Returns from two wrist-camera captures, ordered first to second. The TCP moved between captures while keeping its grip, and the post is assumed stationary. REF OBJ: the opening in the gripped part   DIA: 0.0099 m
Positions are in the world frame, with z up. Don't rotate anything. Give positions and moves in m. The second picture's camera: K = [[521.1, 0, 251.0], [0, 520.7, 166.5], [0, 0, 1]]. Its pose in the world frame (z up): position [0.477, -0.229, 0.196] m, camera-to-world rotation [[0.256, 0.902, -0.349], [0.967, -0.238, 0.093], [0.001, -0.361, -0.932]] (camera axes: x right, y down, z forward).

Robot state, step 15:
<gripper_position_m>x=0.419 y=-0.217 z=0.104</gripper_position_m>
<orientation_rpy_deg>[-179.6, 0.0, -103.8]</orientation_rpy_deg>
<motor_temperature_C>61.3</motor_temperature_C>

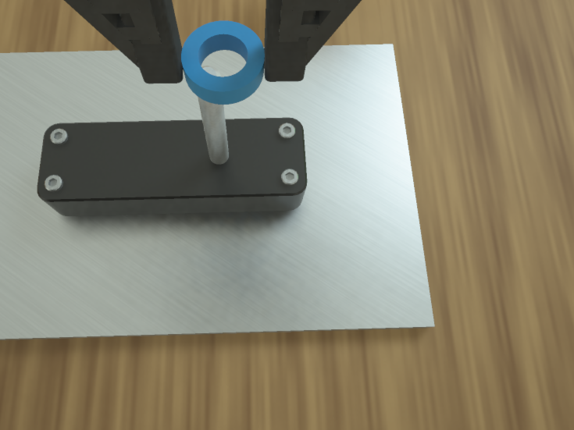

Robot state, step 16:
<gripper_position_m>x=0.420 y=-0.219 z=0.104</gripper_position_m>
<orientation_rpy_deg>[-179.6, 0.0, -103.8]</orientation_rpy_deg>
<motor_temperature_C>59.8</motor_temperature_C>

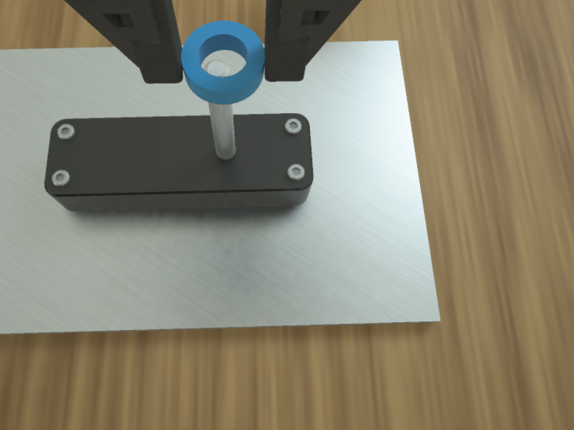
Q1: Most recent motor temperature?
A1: 59.8 C
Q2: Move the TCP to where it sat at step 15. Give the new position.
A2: x=0.419 y=-0.217 z=0.104
